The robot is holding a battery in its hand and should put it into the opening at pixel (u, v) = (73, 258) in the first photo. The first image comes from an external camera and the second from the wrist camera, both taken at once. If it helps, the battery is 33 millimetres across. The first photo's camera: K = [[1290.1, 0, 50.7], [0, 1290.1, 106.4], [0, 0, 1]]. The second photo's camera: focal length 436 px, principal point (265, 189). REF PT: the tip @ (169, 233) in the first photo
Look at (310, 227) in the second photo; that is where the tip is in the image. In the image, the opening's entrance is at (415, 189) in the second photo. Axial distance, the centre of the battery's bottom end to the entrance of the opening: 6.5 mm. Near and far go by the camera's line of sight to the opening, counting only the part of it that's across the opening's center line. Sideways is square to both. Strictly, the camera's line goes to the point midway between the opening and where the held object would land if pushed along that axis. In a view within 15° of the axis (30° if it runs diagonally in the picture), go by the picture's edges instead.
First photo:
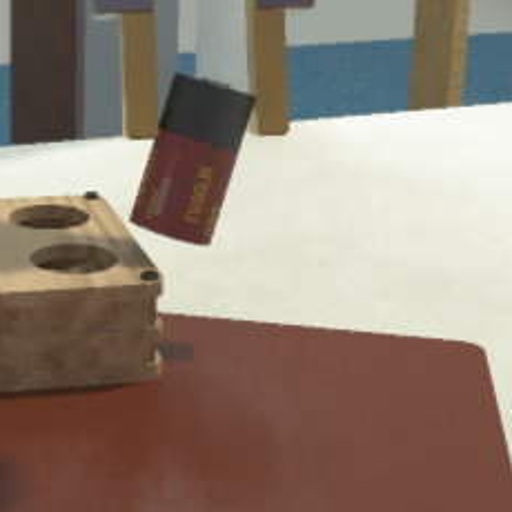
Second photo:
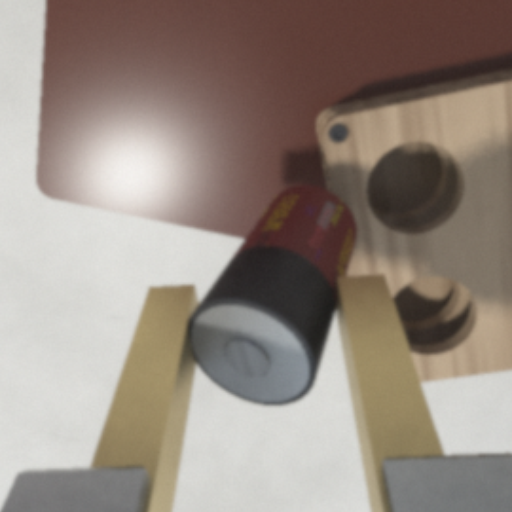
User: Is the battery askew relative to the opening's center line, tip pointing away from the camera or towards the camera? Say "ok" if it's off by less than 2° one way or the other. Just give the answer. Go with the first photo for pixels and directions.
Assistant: Towards
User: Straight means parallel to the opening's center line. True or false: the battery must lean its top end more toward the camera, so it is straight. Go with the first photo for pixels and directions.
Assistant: True
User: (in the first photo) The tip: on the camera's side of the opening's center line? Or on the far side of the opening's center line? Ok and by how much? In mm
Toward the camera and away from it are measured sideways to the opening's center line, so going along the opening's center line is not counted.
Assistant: Far side, 13.8 mm
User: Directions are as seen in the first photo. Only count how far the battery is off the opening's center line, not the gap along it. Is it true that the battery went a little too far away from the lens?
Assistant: Yes
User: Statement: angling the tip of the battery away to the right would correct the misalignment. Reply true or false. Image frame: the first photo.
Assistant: true
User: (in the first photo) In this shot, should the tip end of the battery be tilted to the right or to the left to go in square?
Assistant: It should be tilted to the right.
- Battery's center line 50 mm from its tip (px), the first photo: (207, 111)
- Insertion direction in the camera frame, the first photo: [-0.01, 0.97, 0.23]
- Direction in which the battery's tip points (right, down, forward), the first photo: [-0.29, 0.96, 0.05]
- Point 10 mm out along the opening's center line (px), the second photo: (423, 197)
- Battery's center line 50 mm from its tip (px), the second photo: (263, 323)
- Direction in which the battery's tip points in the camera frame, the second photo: [0.33, -0.42, 0.84]
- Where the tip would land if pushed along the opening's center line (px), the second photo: (309, 220)
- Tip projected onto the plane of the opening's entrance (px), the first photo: (168, 249)
